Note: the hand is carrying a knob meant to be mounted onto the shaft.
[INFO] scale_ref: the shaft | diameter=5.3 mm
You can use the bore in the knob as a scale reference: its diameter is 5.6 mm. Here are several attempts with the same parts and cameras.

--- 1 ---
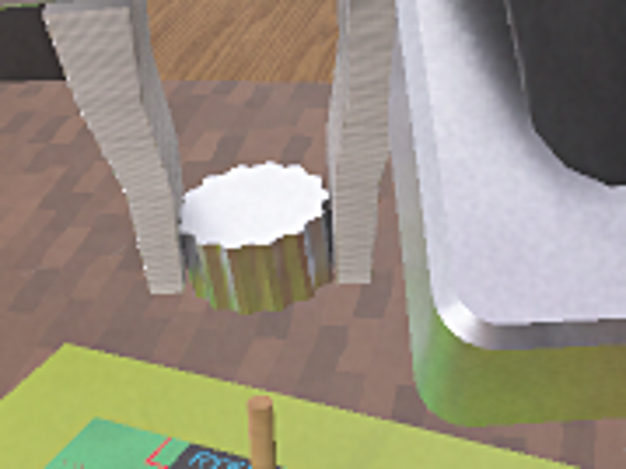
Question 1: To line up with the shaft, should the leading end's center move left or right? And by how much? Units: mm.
Left, 2.6 mm
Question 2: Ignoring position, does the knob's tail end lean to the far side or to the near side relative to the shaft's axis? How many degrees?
Near side, 6 degrees
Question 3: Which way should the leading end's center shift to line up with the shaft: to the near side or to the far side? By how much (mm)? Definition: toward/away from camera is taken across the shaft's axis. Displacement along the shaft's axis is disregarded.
Far side, 0.2 mm
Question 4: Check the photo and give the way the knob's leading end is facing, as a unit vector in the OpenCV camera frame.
[0.21, 0.72, 0.66]

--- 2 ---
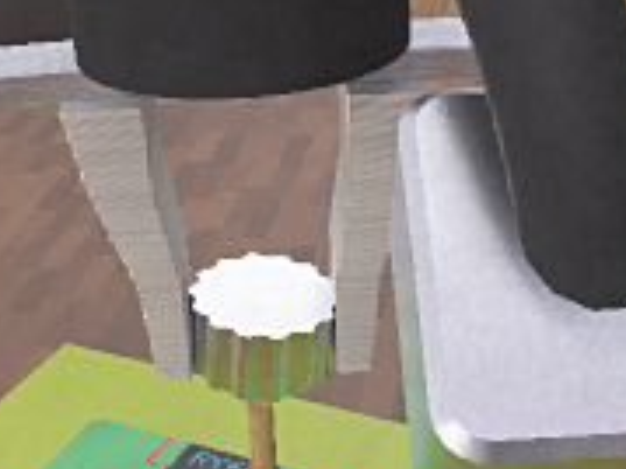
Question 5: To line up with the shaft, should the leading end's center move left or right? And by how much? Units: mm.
Left, 0.9 mm
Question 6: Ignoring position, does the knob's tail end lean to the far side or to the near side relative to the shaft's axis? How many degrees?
Near side, 5 degrees
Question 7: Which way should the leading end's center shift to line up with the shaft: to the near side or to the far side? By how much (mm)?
Far side, 1.3 mm
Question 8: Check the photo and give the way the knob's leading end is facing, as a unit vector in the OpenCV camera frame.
[0.00, 0.75, 0.66]

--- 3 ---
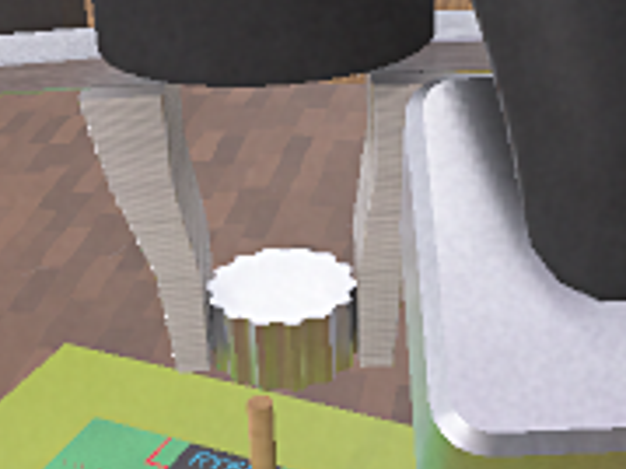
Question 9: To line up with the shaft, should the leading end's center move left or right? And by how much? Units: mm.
Left, 5.7 mm
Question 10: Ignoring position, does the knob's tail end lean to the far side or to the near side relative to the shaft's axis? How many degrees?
Near side, 2 degrees
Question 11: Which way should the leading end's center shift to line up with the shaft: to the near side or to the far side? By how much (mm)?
Far side, 2.6 mm
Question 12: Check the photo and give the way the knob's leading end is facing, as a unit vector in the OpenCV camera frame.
[0.11, 0.79, 0.60]

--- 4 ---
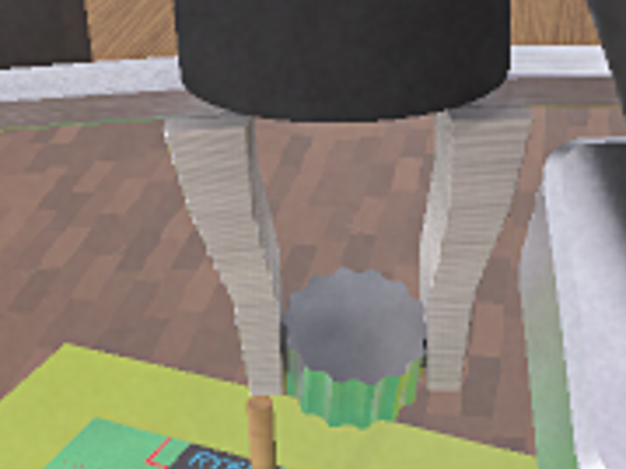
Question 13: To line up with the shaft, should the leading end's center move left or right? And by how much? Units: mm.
Left, 18.3 mm
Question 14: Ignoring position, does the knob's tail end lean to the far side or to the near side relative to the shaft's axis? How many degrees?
Near side, 21 degrees
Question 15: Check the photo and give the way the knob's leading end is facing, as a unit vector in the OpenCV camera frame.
[0.04, 0.54, 0.84]
